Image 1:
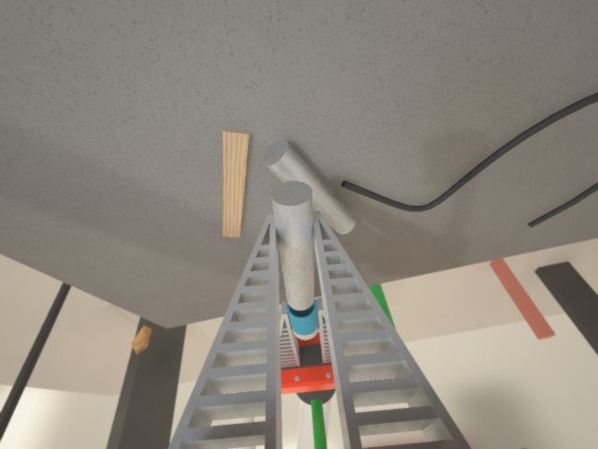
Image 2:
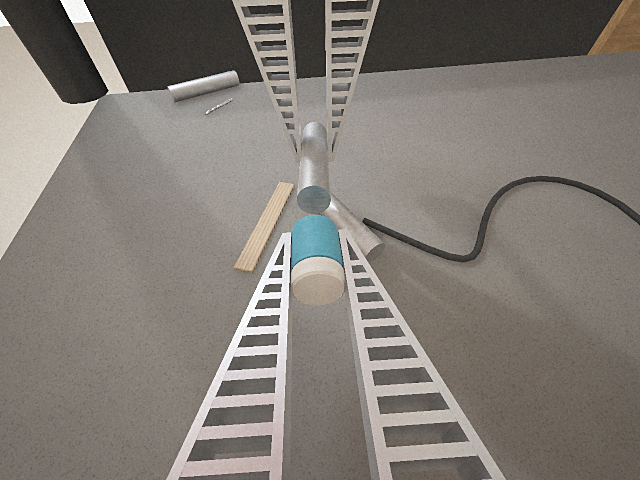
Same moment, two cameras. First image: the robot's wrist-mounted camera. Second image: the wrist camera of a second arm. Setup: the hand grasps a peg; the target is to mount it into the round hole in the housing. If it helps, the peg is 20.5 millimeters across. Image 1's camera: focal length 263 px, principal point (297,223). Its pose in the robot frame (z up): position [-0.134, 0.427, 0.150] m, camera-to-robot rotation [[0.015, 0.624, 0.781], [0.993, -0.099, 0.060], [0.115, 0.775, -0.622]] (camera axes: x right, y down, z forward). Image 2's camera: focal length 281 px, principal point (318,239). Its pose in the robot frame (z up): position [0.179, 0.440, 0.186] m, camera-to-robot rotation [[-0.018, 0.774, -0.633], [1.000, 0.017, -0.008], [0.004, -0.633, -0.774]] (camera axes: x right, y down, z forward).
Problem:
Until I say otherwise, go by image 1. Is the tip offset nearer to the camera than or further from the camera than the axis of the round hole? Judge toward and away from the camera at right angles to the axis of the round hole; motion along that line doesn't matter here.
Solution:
nearer

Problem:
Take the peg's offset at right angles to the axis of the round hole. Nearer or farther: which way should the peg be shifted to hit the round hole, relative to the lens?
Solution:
Farther

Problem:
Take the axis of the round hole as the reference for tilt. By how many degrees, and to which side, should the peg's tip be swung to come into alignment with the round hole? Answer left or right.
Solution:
3 degrees, right

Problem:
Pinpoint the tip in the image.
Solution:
(300,297)

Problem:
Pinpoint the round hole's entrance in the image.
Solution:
(301,304)

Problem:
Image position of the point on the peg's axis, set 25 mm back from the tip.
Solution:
(298,278)

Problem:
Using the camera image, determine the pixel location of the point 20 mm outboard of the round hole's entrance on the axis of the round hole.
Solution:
(299,291)

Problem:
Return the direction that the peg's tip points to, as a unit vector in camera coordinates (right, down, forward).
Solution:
[0.05, 0.72, 0.69]

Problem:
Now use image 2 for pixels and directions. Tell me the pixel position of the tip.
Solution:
(313,200)

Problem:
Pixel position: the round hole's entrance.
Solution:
(314,232)

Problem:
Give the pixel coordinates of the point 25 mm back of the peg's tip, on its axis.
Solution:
(314,178)

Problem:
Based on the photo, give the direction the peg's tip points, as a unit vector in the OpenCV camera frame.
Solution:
[0.00, 0.68, -0.73]

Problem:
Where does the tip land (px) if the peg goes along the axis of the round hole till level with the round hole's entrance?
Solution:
(315,223)

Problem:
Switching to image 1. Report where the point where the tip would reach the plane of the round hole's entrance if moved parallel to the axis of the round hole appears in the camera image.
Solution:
(303,311)
